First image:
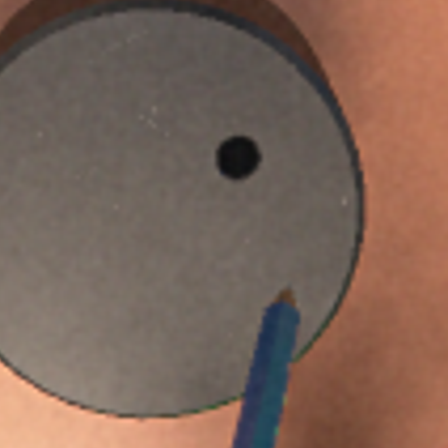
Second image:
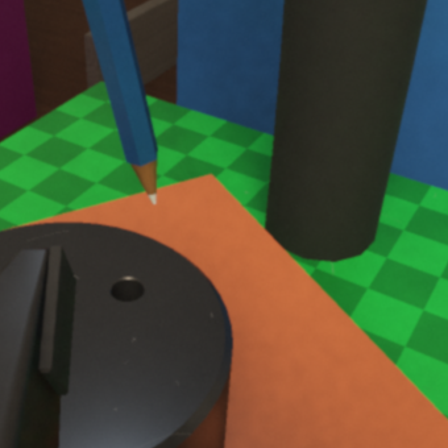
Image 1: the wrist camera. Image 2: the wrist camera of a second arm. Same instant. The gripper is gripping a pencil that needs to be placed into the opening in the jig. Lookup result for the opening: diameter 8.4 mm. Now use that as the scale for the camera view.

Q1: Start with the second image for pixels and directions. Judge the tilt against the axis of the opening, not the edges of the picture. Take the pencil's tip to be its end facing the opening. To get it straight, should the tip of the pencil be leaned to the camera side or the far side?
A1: Lean it 5° to the camera side.
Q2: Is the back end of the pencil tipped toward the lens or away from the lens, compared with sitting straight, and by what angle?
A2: Toward the lens, 5°
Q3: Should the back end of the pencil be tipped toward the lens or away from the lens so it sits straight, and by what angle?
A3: Away from the lens, 5°
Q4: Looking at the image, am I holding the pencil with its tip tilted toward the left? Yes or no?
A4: No
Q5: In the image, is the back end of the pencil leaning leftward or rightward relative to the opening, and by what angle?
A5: Leftward, 11°
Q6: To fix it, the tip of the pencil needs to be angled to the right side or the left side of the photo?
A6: It needs to be angled to the left side.
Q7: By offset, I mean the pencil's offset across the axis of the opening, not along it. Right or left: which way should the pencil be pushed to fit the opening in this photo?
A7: It should be pushed to the left.
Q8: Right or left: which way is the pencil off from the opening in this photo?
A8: It's off to the right.
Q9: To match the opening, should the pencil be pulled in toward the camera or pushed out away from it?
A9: Pushed out
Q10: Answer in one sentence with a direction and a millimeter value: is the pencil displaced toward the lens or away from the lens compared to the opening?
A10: It is displaced 12.6 mm toward the lens.
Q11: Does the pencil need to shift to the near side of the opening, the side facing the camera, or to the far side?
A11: far
